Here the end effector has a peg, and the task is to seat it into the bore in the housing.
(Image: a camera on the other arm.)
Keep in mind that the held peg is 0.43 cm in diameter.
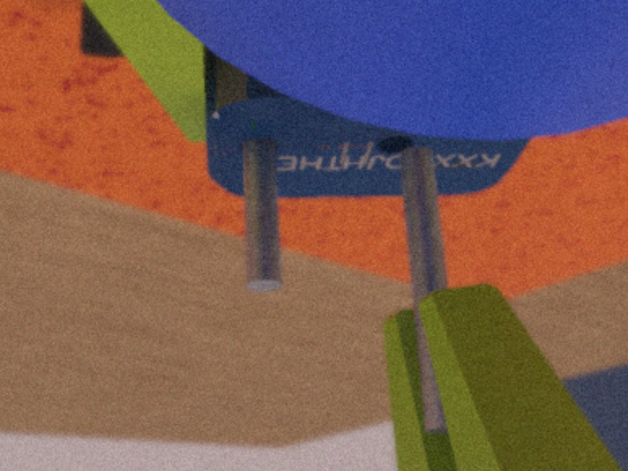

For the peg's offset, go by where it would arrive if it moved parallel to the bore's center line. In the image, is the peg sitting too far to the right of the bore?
Yes
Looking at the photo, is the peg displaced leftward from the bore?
No
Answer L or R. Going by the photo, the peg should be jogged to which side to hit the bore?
L
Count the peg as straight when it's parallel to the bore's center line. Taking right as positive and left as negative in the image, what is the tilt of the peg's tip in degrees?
2.3°
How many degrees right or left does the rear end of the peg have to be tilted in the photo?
2.3° right.
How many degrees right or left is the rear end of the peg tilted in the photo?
2.3° left.
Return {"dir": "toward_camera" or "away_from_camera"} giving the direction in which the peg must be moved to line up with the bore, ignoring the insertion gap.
{"dir": "away_from_camera"}
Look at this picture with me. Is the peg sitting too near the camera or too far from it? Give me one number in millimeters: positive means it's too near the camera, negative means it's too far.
+2.6 mm
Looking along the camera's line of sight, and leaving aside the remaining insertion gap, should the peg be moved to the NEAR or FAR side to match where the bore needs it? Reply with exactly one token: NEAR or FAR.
FAR
